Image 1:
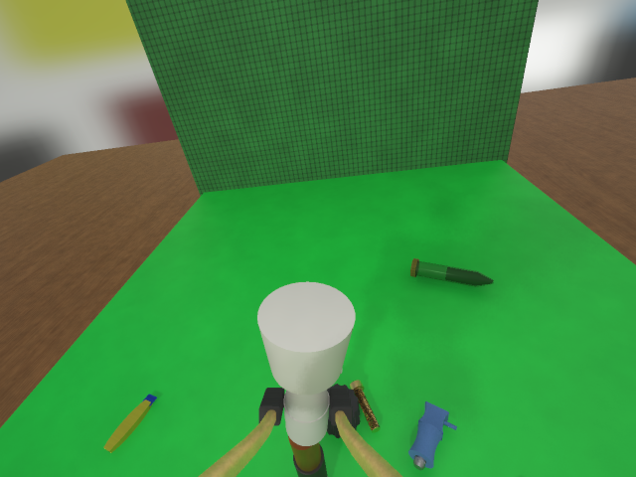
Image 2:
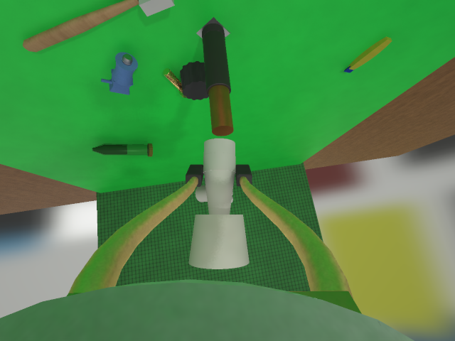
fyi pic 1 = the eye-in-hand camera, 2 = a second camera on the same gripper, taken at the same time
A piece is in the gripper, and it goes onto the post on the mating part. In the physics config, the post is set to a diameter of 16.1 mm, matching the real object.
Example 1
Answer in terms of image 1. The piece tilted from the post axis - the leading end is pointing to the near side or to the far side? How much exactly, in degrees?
5° to the near side
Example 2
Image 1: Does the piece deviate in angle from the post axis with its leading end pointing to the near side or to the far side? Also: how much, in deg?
5° to the near side
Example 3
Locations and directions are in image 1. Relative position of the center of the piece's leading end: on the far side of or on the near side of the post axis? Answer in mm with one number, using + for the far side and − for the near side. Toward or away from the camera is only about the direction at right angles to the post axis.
0.6
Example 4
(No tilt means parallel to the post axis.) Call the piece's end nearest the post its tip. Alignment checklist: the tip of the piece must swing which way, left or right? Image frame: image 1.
right
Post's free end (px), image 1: [302, 433]
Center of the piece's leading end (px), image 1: [306, 423]
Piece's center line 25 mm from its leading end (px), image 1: [306, 396]
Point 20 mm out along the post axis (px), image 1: [298, 418]
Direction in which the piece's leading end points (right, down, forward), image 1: [-0.02, 0.86, 0.51]
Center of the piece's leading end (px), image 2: [219, 143]
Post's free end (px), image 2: [222, 131]
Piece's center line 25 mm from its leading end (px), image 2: [219, 176]
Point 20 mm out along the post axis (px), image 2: [225, 156]
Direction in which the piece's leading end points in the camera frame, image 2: [0.00, -0.98, 0.19]
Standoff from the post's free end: 8.7 mm
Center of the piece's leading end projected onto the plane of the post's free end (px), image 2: [218, 132]
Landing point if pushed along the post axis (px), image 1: [308, 430]
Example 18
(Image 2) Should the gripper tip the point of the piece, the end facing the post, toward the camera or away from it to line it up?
Away from it
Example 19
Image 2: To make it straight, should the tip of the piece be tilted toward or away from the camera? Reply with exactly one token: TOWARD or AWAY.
AWAY
